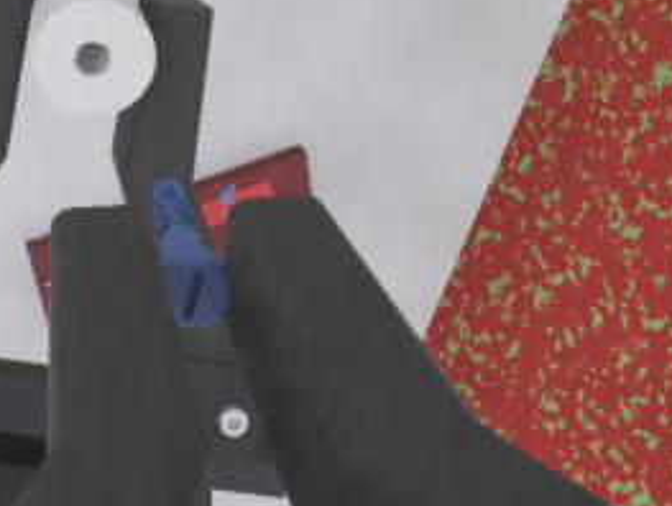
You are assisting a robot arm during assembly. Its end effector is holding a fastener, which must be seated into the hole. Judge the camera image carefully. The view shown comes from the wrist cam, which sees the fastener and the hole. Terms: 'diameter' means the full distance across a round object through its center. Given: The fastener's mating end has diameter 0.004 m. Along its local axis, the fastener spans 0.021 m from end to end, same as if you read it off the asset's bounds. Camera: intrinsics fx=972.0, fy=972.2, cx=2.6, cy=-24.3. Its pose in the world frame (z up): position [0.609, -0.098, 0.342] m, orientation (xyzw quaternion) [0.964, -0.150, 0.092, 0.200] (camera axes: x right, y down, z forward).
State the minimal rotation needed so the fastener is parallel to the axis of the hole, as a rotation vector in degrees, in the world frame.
[3, 3, 0]
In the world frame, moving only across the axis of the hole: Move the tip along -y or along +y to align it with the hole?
+y
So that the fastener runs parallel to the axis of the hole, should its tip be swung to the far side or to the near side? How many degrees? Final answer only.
Near side, 3°
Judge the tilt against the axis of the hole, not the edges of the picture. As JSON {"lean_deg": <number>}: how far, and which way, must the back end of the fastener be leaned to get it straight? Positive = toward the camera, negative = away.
{"lean_deg": -3}
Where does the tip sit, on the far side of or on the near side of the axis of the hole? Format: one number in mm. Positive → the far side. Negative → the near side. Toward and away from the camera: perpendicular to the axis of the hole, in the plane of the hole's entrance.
+6.3
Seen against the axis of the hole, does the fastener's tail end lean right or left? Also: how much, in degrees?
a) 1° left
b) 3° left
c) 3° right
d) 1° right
b
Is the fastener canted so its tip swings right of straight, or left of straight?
Right
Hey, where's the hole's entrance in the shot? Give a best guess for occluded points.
(93, 60)
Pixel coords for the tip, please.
(168, 193)
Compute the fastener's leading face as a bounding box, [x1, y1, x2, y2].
[151, 177, 185, 209]
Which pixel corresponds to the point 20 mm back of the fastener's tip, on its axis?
(191, 289)
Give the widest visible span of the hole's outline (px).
36 px
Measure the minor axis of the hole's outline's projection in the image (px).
33 px
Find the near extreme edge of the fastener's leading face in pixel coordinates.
(163, 178)
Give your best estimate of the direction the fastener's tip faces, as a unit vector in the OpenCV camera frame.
[0.05, -0.25, 0.97]
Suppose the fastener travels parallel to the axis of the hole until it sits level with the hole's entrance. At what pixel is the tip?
(132, 90)
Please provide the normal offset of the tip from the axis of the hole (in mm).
7.4 mm
